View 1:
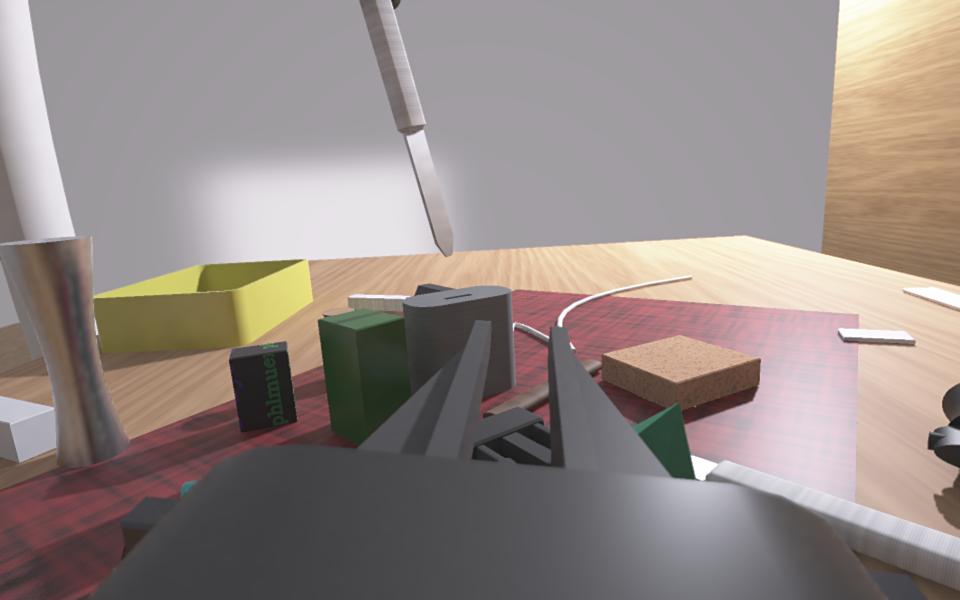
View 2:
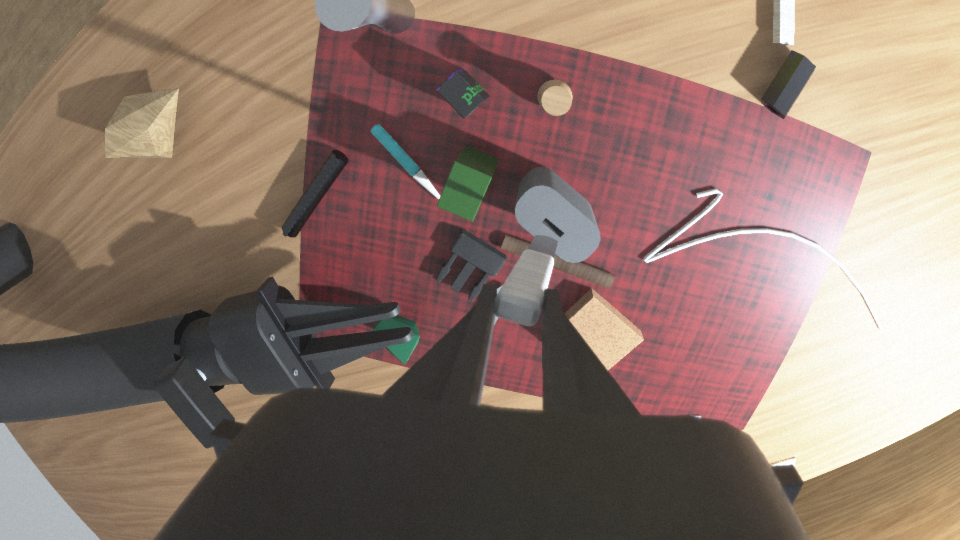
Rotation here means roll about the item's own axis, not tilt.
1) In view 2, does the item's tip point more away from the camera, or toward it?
Away
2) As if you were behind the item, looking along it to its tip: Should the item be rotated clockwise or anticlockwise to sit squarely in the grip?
Anticlockwise
